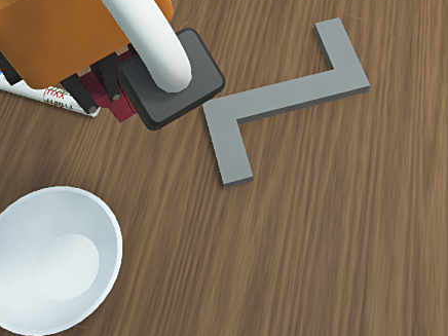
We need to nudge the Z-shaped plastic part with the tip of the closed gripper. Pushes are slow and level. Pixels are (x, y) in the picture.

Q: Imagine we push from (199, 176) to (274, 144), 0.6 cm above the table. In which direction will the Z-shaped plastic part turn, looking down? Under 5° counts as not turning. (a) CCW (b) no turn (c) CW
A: a
